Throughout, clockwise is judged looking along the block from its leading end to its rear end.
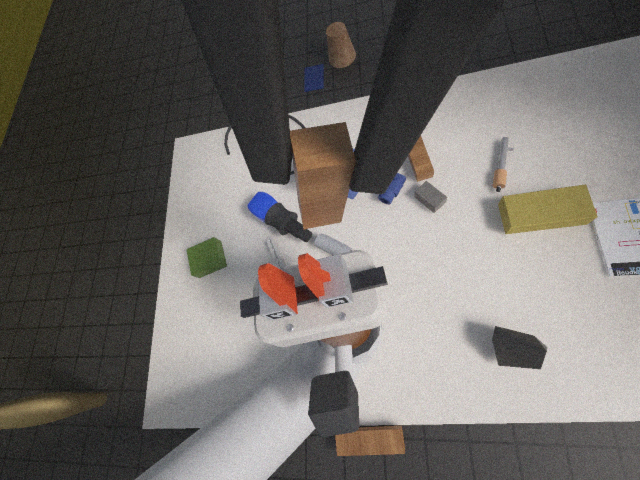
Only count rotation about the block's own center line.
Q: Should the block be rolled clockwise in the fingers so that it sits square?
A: no
